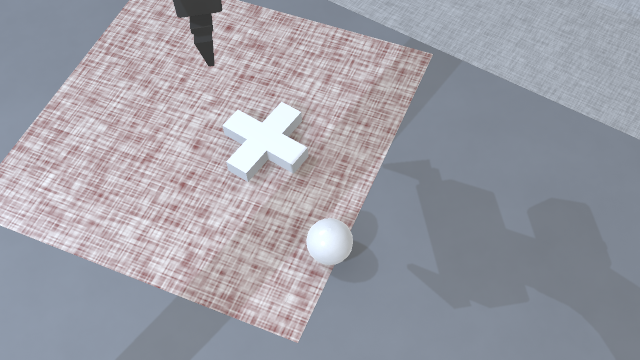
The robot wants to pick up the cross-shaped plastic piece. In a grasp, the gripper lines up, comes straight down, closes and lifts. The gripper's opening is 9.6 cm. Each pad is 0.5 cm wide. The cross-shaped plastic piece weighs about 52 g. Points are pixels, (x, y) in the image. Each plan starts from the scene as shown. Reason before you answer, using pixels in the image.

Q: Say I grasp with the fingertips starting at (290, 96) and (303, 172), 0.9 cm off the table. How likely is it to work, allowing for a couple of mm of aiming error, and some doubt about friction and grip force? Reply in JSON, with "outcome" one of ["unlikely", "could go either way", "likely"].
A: Way in: clear.
The fingers overlap it by 0.6 cm from their tips.
They meet a corner or a slope.
That's too steep for friction to hold.
Answer: {"outcome": "unlikely"}

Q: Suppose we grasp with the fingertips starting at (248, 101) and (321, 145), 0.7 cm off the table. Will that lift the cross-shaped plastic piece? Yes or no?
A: Way in: clear.
The fingers overlap it by 0.8 cm from their tips.
Width at the pads: 2.4 cm
Once gripped, the pads press on it head-on.
Weight: about 52 g
Center of mass: (265, 140), 2.9 cm horizontally from the middle of where it's gripped
The pads can hold that.
Answer: Yes

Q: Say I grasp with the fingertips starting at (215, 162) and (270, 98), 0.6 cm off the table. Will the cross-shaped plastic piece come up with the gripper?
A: Way in: clear.
The fingers overlap it by 0.9 cm from their tips.
Width at the pads: 2.4 cm
Once gripped, the pads press on it head-on.
Weight: about 52 g
Center of mass: (265, 140), 2.8 cm horizontally from the middle of where it's gripped
The pads can hold that.
Answer: Yes
